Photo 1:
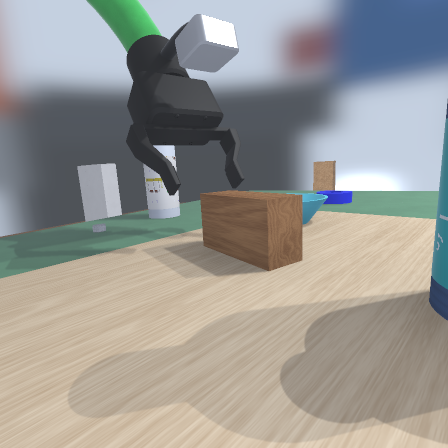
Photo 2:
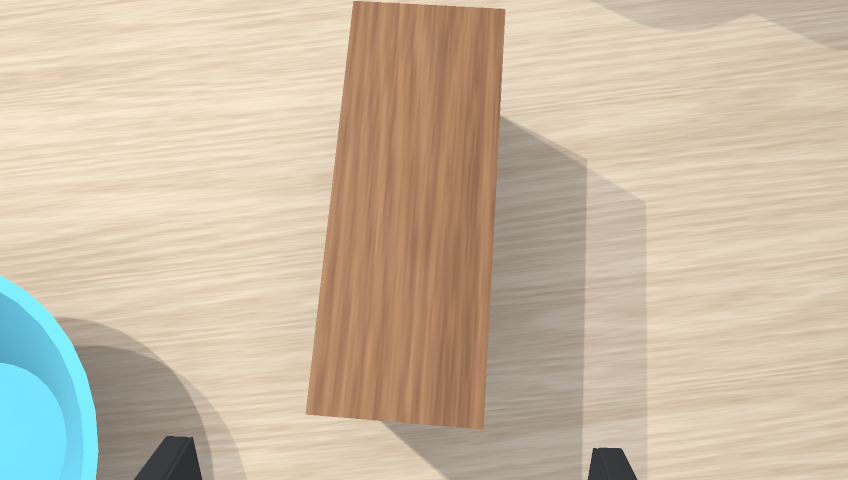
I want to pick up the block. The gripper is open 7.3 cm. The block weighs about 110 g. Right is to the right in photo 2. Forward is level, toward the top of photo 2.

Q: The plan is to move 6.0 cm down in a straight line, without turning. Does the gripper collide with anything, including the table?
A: Yes
